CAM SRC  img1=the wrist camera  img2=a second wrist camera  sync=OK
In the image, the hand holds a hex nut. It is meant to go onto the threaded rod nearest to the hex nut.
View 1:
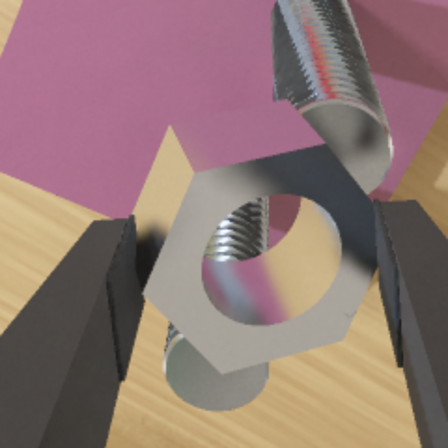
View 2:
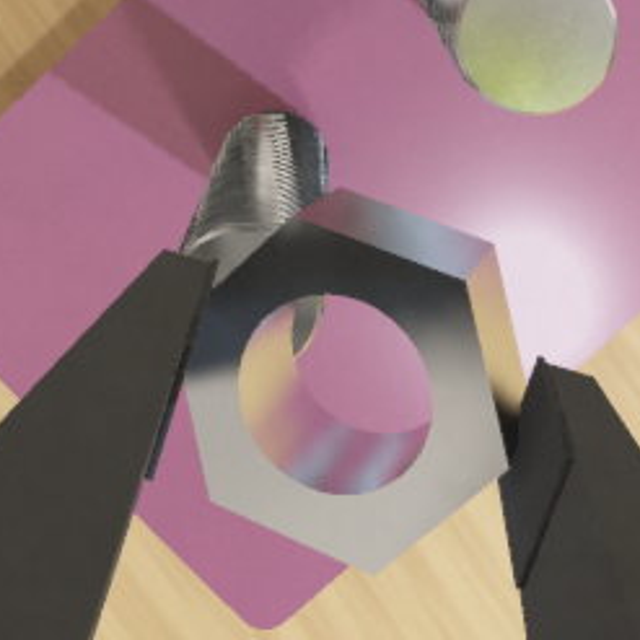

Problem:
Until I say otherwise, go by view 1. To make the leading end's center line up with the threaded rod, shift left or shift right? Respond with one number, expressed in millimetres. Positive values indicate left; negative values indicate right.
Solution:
-18.7
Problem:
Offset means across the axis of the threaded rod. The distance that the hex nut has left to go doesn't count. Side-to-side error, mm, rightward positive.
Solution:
-18.7 mm
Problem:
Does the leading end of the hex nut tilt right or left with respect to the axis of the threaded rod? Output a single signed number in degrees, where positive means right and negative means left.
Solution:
-17
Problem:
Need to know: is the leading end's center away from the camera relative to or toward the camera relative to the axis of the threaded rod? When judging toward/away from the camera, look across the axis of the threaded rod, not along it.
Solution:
away
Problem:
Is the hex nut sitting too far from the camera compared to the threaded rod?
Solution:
Yes
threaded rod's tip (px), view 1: (334, 154)
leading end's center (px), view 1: (240, 203)
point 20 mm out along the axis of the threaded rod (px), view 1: (343, 206)
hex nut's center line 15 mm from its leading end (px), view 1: (263, 244)
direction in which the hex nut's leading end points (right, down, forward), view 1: [-0.25, -0.25, 0.93]
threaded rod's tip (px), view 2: (243, 303)
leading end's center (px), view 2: (376, 344)
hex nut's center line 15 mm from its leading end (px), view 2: (345, 380)
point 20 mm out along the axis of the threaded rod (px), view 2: (230, 359)
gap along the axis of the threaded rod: 10.3 mm
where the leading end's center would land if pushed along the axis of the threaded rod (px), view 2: (374, 317)
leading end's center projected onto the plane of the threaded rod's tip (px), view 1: (241, 177)
